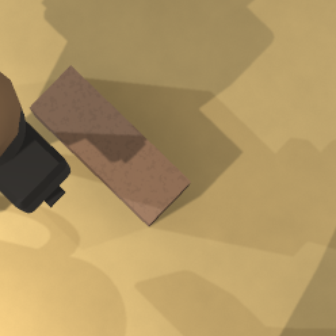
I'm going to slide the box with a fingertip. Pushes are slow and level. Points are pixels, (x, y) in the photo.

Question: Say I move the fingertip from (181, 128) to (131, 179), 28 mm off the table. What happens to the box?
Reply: It slides, and turns clockwise by about 25° (seen from above).
